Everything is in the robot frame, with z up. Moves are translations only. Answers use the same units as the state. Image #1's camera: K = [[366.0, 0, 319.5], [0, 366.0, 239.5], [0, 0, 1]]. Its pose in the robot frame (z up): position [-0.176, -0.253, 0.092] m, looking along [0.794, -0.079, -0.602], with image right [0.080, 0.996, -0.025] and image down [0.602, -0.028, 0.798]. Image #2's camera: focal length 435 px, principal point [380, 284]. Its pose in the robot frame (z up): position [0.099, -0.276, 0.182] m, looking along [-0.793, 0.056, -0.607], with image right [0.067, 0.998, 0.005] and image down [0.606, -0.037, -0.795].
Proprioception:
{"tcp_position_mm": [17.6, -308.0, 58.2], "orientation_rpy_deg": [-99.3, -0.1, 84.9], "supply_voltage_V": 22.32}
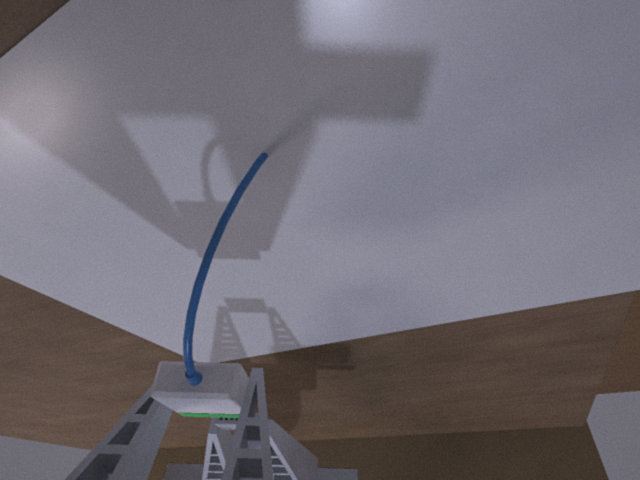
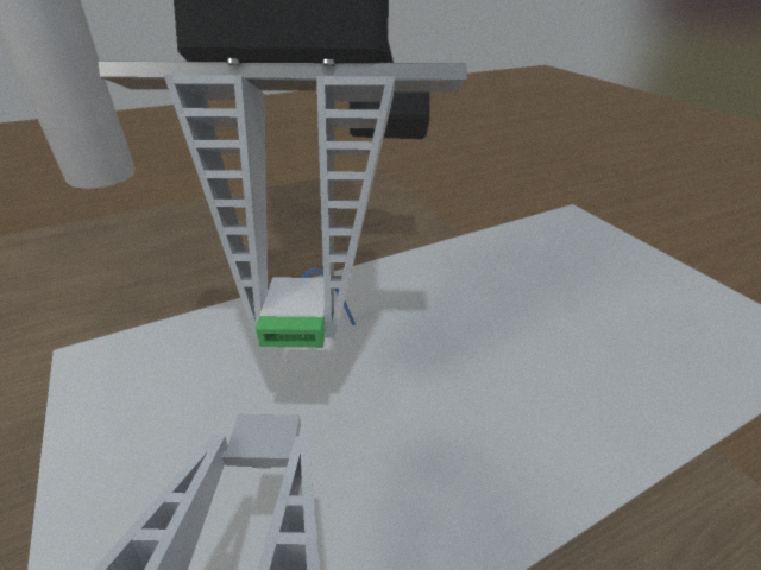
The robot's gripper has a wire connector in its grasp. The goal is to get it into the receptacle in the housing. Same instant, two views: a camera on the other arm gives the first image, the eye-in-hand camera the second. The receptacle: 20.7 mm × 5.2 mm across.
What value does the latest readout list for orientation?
[-99.3, -0.1, 84.9]
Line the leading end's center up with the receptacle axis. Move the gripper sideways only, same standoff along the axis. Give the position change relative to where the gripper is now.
[0.0, 0.0, 0.0]
